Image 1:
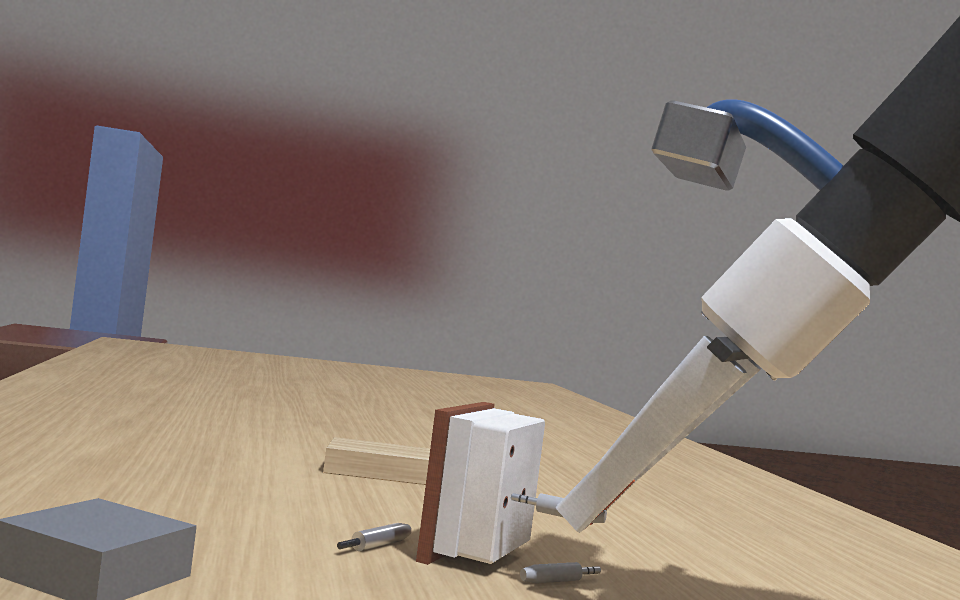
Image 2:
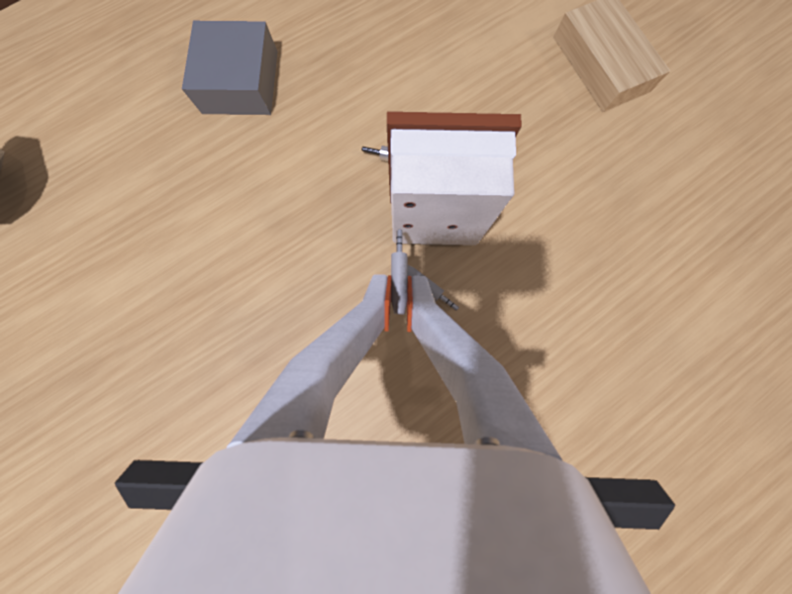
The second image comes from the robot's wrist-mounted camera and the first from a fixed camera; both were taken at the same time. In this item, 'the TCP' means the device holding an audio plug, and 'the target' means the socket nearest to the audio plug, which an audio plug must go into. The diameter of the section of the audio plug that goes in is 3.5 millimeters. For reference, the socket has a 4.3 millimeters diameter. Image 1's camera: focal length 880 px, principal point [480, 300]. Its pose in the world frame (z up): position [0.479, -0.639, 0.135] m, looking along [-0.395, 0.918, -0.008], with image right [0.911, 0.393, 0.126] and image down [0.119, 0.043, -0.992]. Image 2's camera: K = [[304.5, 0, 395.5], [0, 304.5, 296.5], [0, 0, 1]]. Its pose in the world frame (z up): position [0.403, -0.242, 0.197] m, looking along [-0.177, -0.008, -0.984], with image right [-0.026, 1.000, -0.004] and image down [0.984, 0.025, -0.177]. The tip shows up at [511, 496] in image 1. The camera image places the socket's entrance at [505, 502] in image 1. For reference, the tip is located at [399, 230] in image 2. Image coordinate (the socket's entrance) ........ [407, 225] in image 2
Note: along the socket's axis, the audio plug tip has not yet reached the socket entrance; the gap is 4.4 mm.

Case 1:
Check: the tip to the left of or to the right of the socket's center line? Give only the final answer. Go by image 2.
left
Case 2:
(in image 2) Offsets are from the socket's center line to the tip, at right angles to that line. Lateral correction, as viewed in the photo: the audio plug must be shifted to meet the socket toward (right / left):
Right
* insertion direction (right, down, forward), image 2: [0.03, -0.98, 0.18]
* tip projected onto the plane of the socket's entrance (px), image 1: [503, 494]
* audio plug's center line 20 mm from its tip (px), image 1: [551, 505]
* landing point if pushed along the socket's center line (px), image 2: [399, 222]
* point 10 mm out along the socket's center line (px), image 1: [524, 506]
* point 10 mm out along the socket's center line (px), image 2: [407, 242]
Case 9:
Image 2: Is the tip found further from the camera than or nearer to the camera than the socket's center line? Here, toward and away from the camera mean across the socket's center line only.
nearer
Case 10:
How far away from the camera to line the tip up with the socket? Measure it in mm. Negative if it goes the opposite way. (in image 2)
5
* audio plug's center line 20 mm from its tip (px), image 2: [399, 265]
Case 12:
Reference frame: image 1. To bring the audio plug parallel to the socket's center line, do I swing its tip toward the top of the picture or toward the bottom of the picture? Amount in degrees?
0 degrees
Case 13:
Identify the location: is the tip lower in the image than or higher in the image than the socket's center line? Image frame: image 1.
higher
